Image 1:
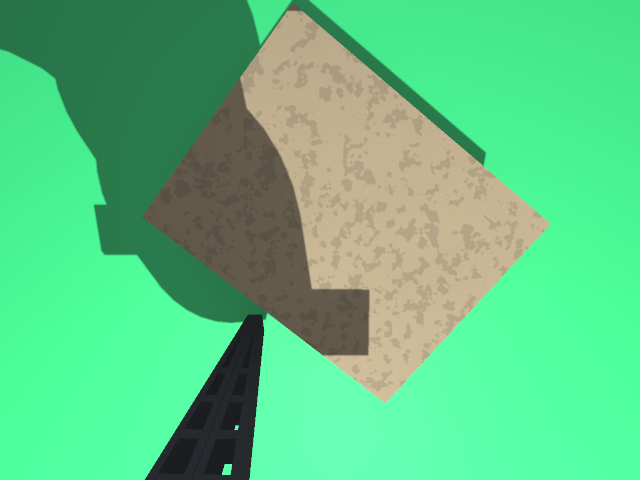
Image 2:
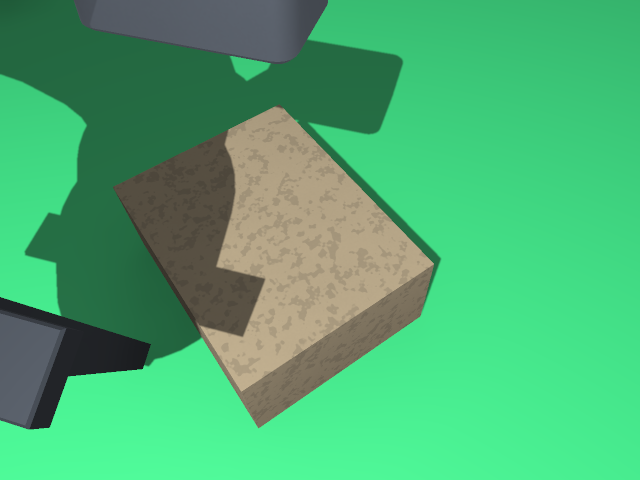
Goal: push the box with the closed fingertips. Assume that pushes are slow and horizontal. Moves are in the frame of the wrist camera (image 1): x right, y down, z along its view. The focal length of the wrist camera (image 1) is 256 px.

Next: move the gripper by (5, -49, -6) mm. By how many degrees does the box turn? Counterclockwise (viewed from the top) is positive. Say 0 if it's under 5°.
-22

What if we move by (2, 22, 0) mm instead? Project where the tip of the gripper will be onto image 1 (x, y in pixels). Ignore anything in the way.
(261, 370)

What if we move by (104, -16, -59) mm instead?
(632, 335)

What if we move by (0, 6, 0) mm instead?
(256, 336)

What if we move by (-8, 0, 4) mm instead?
(240, 319)
